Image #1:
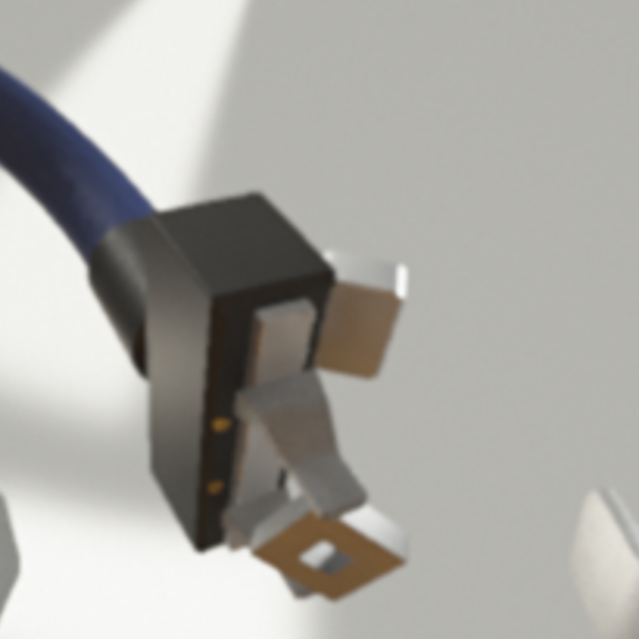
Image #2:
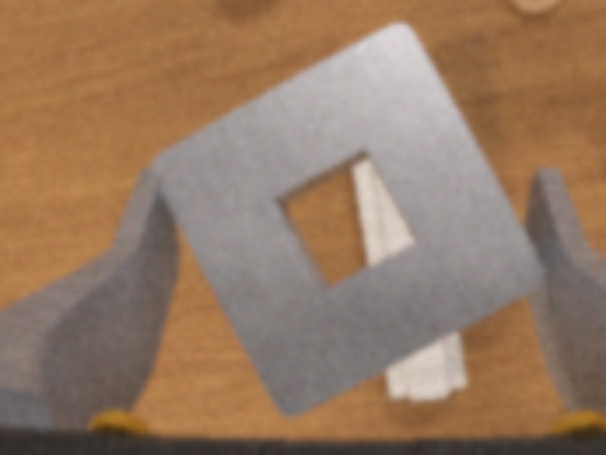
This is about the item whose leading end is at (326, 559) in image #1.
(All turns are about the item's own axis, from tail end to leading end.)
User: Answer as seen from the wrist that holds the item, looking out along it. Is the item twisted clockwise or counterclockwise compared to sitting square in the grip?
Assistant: counterclockwise

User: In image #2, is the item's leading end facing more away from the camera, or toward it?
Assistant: away

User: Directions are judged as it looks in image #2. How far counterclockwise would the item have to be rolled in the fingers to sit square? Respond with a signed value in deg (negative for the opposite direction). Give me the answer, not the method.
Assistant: -28.4
